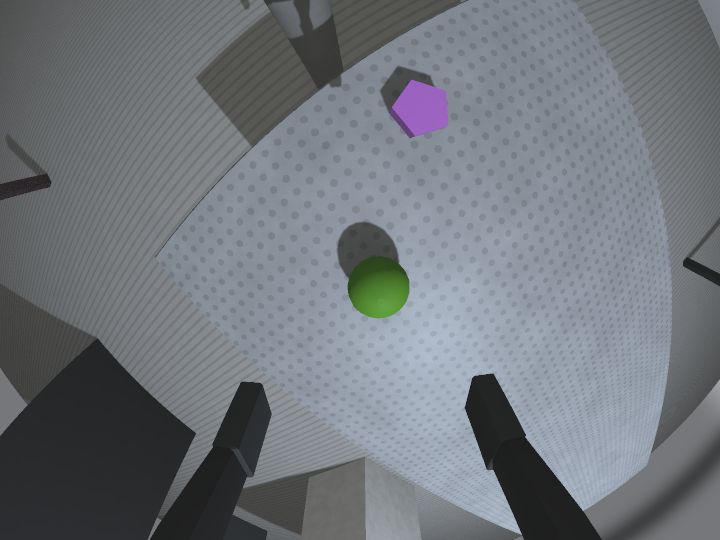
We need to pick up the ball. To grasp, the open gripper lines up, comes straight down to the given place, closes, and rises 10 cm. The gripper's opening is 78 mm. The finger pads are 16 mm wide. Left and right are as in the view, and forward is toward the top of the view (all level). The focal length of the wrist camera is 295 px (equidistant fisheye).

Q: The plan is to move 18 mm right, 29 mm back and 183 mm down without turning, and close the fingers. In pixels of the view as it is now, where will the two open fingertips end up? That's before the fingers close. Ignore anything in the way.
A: (341, 283) and (421, 280)

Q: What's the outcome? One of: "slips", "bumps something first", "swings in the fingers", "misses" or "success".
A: success
